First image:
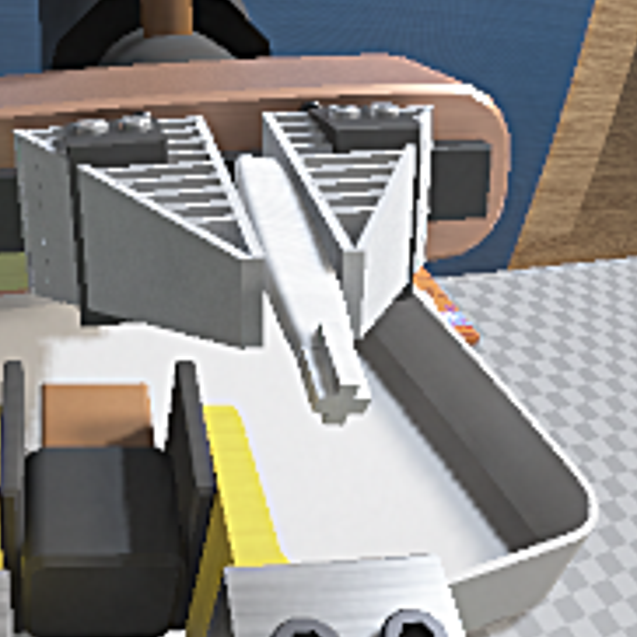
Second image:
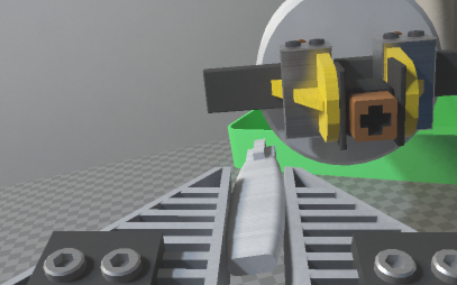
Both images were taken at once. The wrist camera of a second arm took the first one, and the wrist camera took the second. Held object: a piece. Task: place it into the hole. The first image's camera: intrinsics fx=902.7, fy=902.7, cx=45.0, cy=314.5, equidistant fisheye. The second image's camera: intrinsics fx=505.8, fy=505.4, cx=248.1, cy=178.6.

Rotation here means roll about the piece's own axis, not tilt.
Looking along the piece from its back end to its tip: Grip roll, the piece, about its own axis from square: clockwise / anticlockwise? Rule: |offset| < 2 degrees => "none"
anticlockwise
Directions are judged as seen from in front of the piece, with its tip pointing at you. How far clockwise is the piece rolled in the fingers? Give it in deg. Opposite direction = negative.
10
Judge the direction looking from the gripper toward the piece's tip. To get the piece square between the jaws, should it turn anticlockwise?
no
